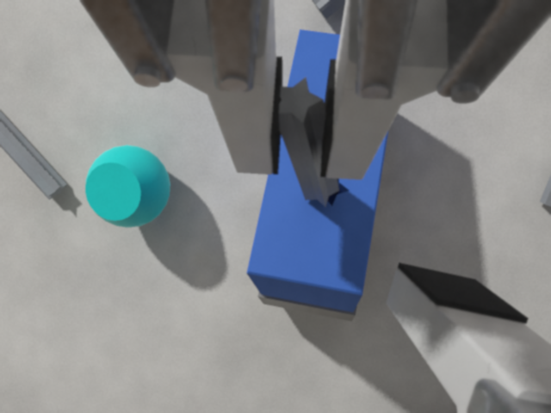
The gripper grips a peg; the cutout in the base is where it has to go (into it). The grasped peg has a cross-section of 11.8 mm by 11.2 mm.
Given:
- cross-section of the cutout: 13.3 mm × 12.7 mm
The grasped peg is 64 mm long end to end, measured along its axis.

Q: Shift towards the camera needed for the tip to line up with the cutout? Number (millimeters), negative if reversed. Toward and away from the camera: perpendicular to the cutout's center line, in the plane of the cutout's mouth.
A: -1.9
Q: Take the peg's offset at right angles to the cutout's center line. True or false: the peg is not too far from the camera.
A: True
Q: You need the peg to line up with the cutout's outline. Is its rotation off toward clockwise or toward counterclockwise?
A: It's off toward counterclockwise.
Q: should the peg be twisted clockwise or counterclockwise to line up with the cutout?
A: clockwise
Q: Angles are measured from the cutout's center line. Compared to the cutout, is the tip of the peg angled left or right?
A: Right.
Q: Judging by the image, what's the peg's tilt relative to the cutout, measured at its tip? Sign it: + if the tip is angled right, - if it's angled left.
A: 5°
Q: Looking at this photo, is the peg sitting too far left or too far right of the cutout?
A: It's sitting too far left.
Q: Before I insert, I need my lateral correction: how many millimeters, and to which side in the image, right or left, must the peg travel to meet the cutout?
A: 2.8 mm, right
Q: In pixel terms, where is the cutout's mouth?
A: (329, 186)
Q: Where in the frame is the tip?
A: (320, 190)
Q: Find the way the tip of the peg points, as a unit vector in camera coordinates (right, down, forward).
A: [0.16, 0.30, 0.94]
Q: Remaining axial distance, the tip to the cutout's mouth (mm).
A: 1.9 mm
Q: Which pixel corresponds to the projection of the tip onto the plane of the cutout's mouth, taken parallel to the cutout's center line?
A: (320, 192)
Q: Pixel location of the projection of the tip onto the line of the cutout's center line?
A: (329, 185)
